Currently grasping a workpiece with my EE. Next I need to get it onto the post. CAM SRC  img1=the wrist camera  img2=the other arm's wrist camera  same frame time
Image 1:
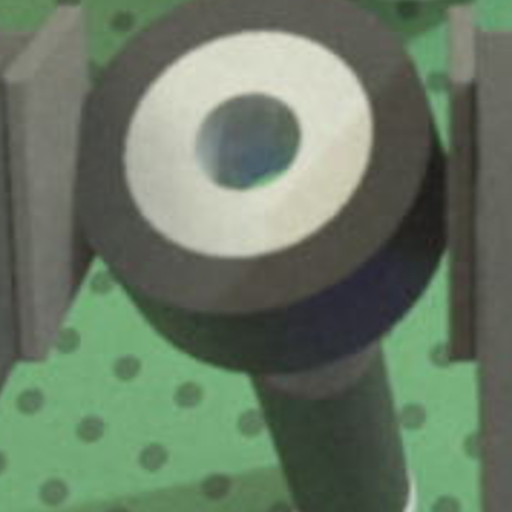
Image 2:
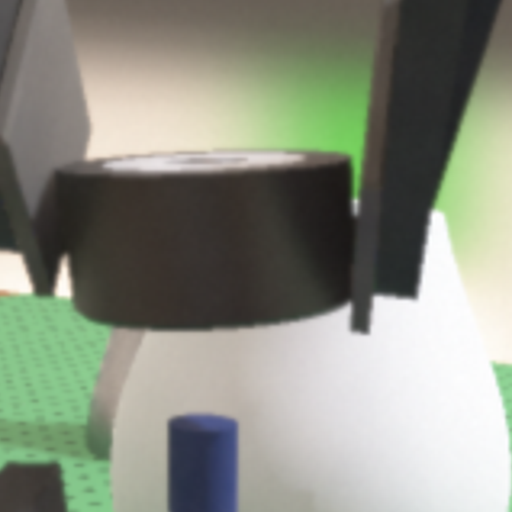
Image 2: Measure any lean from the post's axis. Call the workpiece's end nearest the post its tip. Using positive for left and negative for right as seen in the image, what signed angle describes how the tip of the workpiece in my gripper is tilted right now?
-5°
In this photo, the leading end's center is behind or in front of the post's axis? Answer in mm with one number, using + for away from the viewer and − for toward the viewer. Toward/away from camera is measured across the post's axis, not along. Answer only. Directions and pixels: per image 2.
-5.5
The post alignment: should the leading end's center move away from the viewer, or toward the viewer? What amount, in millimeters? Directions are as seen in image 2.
Away, 5.5 mm
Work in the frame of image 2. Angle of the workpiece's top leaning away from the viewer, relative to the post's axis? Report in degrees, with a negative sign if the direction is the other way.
-1
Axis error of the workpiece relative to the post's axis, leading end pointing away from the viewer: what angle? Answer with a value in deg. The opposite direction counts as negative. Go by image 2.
+1
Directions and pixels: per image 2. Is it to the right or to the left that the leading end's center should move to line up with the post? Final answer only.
Left
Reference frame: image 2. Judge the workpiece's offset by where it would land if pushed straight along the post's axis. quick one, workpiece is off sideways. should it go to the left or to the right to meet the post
to the left
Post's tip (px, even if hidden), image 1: (281, 236)
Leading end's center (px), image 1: (285, 216)
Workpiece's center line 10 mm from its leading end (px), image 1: (260, 165)
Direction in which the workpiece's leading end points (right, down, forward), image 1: [0.14, 0.49, 0.86]
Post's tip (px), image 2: (202, 422)
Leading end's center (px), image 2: (218, 304)
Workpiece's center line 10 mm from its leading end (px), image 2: (209, 207)
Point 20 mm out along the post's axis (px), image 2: (202, 244)
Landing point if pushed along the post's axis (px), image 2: (217, 434)
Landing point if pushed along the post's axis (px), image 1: (304, 285)
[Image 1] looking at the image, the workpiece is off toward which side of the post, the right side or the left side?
the right side
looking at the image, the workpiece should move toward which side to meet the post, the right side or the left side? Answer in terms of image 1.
the left side
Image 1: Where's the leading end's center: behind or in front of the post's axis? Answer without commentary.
In front
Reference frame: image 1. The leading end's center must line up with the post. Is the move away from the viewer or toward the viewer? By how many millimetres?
Away, 5.7 mm
